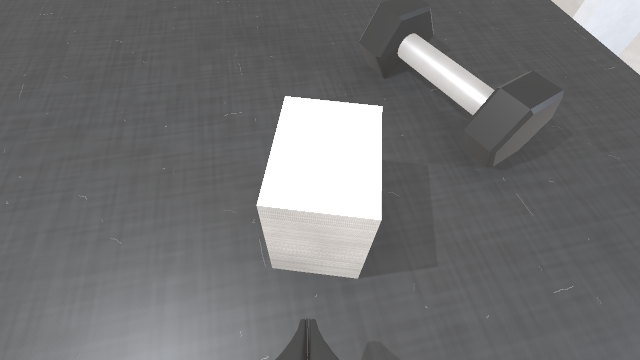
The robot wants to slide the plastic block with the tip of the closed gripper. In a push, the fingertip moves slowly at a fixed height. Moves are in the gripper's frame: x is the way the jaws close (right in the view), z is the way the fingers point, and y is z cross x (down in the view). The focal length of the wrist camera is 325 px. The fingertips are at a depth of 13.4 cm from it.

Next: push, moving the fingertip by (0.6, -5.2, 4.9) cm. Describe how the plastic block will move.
It slides along with almost no turn.

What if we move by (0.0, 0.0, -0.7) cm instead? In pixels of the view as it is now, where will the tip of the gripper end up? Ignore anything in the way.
(307, 348)
